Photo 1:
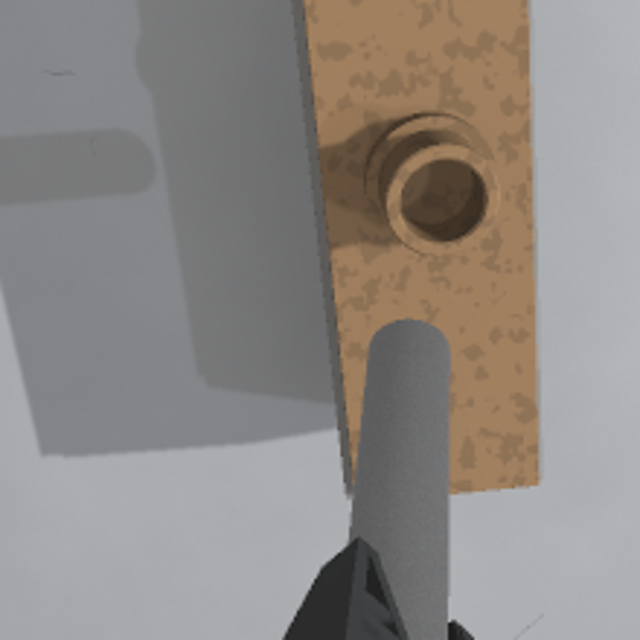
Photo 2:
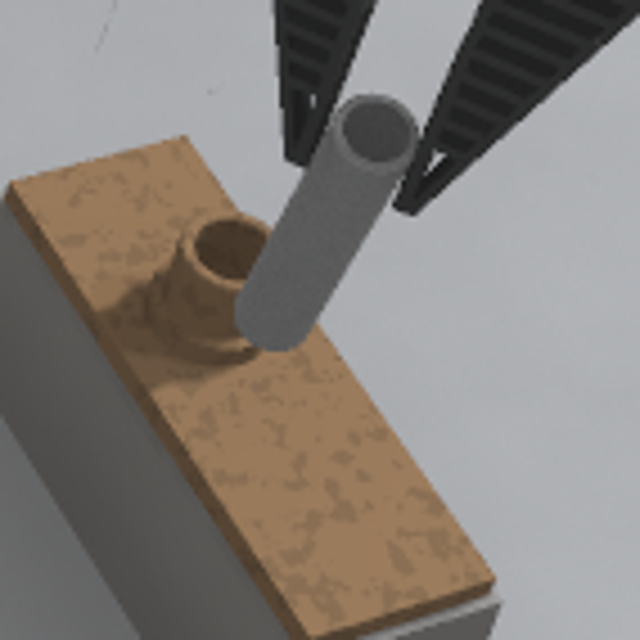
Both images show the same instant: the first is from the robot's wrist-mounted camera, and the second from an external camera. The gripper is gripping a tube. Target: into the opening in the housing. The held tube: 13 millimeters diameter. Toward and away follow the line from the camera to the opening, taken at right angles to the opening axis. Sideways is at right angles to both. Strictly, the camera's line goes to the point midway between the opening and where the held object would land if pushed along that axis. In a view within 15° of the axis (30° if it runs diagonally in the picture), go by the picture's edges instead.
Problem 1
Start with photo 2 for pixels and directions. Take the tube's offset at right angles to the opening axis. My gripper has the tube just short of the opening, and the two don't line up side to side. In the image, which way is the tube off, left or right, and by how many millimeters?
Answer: Right, 9.8 mm

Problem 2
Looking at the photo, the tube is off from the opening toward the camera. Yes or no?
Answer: Yes

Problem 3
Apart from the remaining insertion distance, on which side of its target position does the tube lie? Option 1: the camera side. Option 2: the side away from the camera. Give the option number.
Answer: 1

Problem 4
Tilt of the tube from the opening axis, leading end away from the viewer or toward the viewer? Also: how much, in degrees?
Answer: Away, 16°

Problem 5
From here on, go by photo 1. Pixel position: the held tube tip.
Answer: [409, 352]

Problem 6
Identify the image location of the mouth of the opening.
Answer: [442, 202]

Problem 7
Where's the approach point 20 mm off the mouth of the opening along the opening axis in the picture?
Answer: [462, 238]

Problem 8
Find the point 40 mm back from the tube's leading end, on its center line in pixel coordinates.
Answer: [398, 534]

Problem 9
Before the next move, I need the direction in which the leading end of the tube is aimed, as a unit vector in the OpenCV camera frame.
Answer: [0.15, -0.63, 0.77]

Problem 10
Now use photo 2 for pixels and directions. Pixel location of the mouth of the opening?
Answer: [234, 248]

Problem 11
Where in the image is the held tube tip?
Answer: [273, 315]

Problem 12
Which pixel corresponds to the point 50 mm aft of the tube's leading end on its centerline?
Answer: [350, 178]

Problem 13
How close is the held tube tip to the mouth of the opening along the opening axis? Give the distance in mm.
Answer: 9.6 mm

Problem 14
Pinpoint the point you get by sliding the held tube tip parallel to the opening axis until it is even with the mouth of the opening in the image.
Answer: [258, 352]

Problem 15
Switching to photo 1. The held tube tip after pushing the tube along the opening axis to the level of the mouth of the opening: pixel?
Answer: [402, 330]

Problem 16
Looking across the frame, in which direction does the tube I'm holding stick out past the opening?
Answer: To the left.

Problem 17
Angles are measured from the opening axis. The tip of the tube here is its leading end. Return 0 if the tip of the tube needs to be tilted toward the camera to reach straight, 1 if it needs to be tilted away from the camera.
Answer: 1

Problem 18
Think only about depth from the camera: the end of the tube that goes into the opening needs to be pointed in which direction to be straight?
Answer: Away from the camera
